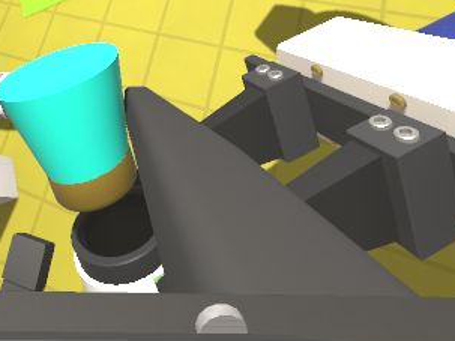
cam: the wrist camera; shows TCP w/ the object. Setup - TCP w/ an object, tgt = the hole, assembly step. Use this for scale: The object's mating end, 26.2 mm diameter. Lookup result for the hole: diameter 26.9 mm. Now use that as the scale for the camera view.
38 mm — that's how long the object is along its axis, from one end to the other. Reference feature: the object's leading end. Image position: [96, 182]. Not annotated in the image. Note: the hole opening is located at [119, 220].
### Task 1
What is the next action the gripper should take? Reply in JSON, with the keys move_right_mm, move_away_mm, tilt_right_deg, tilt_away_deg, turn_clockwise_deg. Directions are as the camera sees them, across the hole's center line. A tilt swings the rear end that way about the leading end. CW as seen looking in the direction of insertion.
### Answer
{"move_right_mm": 2.4, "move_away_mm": 8.1, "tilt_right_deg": -1, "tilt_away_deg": -2, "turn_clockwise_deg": 0}
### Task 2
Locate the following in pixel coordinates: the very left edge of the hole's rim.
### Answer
[81, 236]
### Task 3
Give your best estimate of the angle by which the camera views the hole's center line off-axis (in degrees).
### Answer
51
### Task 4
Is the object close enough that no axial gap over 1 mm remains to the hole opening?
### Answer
No
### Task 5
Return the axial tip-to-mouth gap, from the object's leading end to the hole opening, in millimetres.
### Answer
21.9
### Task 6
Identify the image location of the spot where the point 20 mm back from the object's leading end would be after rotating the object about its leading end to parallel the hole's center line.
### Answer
[74, 125]
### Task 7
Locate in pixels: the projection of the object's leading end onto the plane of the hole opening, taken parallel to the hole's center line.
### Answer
[118, 240]
